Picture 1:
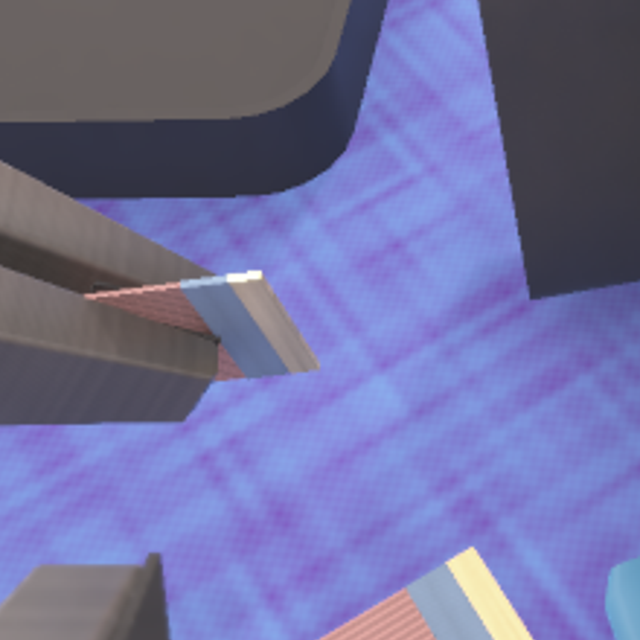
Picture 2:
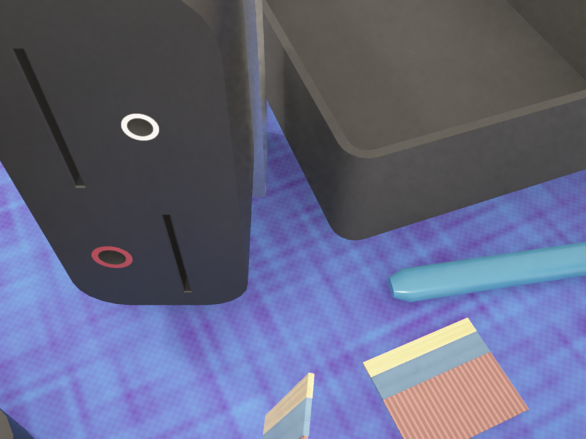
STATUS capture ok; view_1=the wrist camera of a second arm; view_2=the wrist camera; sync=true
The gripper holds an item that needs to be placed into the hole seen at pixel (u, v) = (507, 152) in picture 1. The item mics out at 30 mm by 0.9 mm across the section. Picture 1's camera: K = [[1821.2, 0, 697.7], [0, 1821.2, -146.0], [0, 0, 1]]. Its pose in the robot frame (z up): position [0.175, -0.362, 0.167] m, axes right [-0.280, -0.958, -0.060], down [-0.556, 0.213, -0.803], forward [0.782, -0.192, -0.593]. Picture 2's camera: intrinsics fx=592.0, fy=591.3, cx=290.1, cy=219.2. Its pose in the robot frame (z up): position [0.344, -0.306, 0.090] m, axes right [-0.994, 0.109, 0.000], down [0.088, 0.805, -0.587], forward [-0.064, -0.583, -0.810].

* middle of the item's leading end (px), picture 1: x=292, y=322
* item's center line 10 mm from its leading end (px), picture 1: x=215, y=332
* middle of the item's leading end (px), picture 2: x=287, y=396
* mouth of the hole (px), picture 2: x=177, y=257
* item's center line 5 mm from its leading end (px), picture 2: x=284, y=424
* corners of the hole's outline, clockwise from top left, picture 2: x=161, y=215, x=169, y=215, x=190, y=291, x=184, y=291
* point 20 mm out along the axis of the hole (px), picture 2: x=166, y=344
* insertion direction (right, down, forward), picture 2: [0.00, -0.81, 0.59]
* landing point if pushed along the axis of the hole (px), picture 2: x=287, y=258
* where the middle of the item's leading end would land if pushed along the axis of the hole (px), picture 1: x=524, y=281

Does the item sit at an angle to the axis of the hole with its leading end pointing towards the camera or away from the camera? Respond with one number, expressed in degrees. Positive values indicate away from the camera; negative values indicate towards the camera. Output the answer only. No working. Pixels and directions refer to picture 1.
-6

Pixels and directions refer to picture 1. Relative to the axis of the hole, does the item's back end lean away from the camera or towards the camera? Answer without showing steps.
away

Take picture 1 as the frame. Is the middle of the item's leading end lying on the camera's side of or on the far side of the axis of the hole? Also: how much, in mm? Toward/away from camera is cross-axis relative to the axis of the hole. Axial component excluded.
camera's side, 15.9 mm

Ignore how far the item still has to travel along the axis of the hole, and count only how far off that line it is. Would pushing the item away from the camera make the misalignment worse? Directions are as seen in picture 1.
No

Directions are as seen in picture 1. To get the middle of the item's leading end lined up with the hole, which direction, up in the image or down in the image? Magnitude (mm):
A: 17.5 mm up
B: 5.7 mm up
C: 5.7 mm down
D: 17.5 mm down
A

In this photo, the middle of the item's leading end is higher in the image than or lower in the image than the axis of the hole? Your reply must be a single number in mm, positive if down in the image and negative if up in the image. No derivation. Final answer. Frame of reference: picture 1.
17.5

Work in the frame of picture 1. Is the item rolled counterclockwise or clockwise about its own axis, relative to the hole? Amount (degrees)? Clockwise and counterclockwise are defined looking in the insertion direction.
clockwise, 16°

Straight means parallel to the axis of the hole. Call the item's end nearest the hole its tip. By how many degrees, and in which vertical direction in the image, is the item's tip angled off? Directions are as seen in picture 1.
3° down

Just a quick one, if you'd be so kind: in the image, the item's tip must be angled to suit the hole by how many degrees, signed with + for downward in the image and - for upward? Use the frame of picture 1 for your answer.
-3°

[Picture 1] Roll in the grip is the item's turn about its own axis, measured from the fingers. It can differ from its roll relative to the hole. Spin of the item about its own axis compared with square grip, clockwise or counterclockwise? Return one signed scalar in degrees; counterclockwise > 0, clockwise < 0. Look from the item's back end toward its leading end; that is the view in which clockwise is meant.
-16
